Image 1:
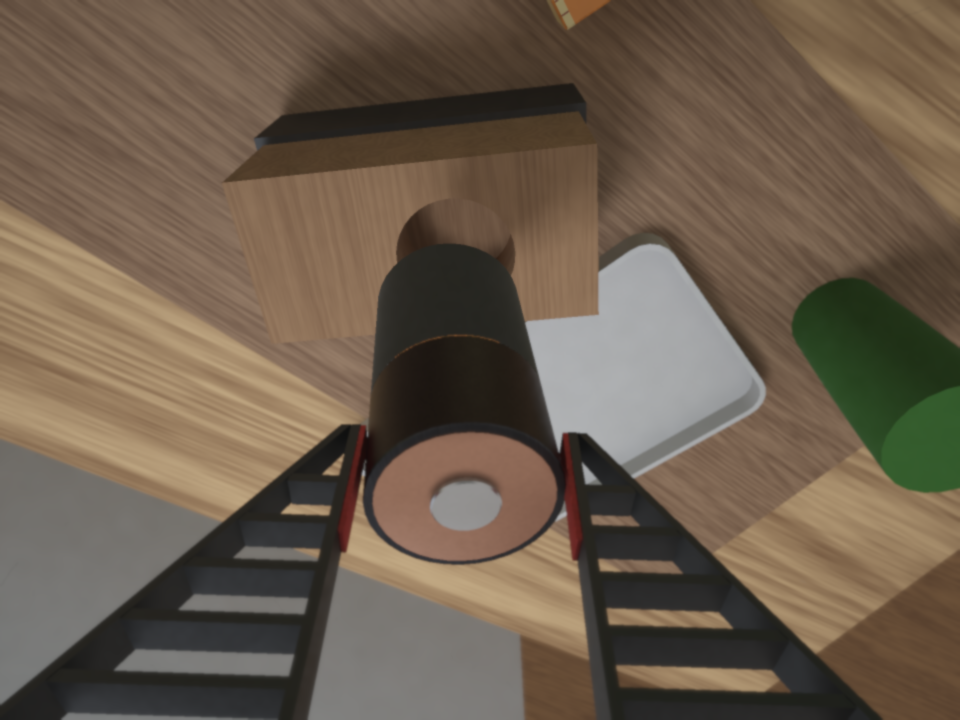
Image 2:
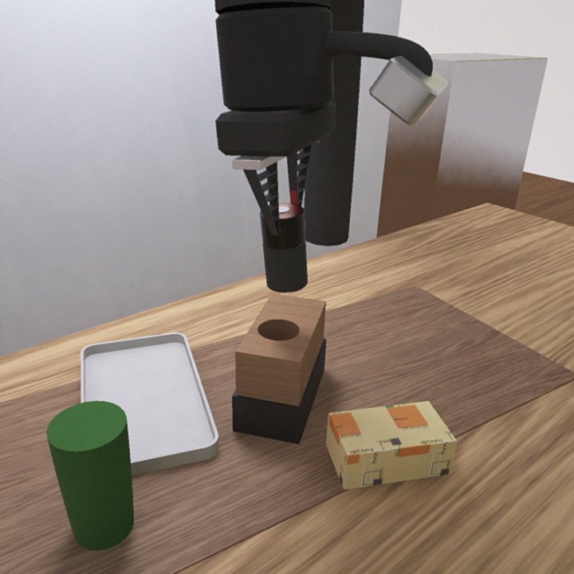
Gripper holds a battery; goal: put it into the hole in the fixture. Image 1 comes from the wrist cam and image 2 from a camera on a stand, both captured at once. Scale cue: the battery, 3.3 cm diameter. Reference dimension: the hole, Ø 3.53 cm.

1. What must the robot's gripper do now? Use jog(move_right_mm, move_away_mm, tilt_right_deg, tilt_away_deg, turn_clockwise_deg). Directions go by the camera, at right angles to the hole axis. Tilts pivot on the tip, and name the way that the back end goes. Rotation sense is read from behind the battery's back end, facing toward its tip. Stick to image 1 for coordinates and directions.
jog(0.7, 6.1, -5, -3, 0)
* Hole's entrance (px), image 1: [455, 256]
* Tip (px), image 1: [448, 306]
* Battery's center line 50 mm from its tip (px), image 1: [461, 454]
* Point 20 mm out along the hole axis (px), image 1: [453, 285]
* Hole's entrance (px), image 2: [278, 329]
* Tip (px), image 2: [287, 282]
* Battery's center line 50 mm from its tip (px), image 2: [282, 224]
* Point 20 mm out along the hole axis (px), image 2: [279, 308]
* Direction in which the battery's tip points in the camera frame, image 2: [0.07, 0.87, 0.49]
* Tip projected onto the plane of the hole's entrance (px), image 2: [285, 331]
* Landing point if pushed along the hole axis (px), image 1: [455, 237]
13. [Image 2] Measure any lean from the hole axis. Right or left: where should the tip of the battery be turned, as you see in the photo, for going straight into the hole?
left
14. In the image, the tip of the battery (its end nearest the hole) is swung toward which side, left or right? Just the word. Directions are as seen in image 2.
right
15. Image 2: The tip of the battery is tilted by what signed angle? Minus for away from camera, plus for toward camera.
-3°
